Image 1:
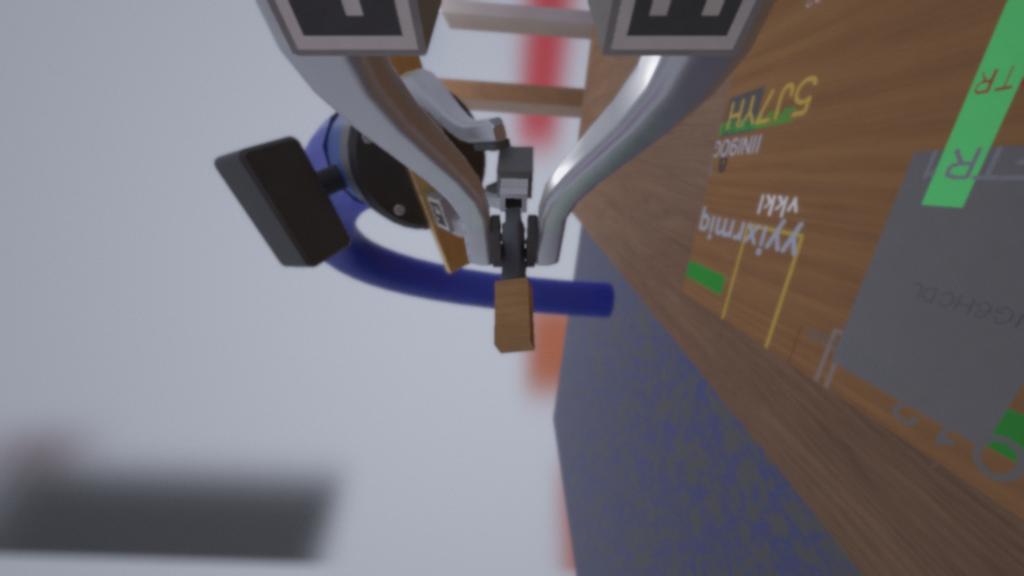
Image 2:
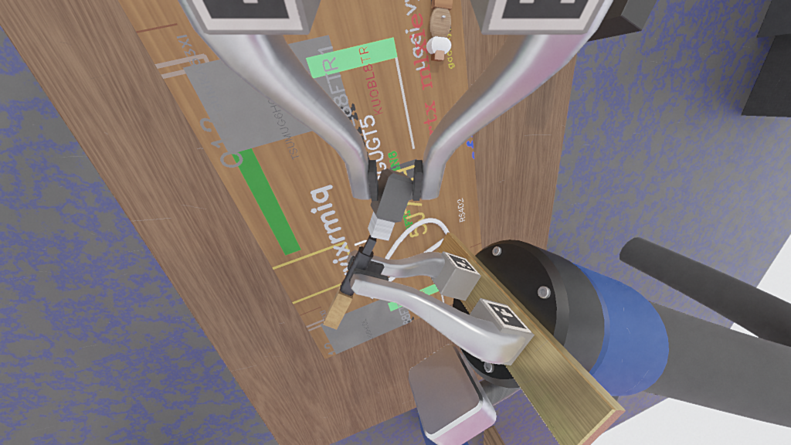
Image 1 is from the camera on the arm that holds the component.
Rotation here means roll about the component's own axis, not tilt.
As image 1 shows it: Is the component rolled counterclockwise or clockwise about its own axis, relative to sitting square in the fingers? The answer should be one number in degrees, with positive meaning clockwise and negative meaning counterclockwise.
-13.2

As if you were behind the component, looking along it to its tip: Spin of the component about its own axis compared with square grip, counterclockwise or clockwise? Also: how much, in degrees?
13.2° counterclockwise
